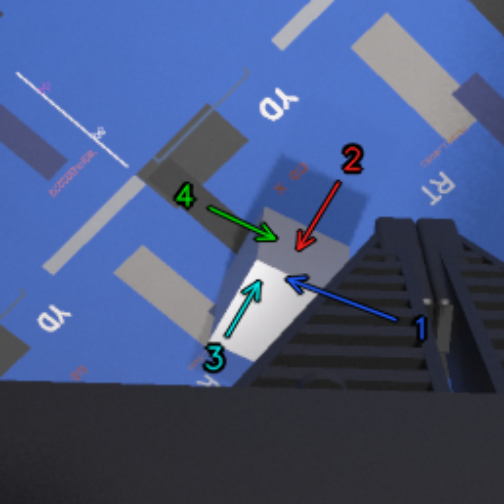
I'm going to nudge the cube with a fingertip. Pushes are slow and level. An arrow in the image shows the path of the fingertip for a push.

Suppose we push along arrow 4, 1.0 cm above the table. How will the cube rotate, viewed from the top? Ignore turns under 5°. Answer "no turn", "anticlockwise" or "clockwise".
clockwise
